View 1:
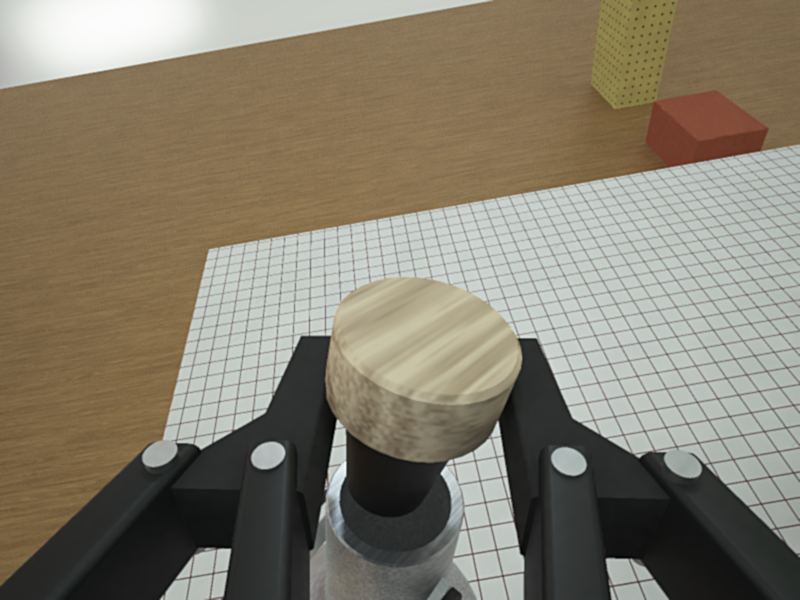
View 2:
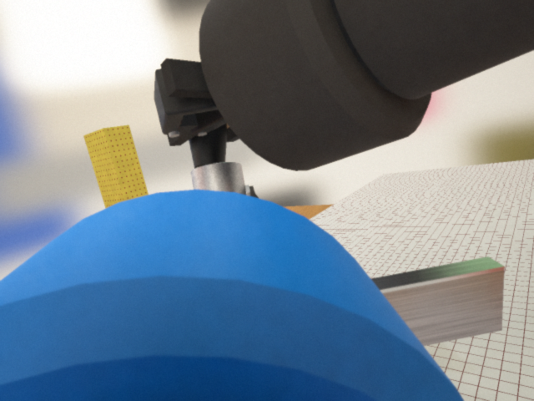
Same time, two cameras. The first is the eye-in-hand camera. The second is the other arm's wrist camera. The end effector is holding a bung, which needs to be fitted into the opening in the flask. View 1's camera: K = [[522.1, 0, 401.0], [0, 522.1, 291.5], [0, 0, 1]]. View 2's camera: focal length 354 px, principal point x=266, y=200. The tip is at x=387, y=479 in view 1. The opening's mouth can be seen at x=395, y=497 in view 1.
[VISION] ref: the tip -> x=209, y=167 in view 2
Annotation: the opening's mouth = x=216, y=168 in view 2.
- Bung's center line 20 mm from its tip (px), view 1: x=405, y=413
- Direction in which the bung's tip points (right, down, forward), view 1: [-0.19, 0.81, 0.56]
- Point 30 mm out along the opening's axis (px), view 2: x=207, y=116
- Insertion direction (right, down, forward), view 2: [0.18, 0.98, -0.09]
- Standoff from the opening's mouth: 1 mm
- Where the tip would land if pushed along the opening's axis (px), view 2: x=210, y=169
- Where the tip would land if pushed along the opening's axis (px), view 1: x=386, y=483
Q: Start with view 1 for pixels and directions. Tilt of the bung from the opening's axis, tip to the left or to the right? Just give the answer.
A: Left
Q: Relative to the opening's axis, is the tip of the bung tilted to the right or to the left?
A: Left
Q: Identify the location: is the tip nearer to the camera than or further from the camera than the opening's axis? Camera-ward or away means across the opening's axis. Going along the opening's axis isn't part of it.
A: Further
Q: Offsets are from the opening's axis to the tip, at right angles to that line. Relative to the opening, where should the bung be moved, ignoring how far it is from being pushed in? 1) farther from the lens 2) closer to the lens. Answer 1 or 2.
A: 2
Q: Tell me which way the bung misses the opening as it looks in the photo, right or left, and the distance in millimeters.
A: Left, 2 millimeters
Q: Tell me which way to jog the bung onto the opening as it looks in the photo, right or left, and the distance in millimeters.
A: Right, 2 millimeters
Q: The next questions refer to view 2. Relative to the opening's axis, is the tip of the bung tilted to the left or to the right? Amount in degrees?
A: 5° left
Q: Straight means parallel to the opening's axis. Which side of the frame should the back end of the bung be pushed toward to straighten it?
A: Left
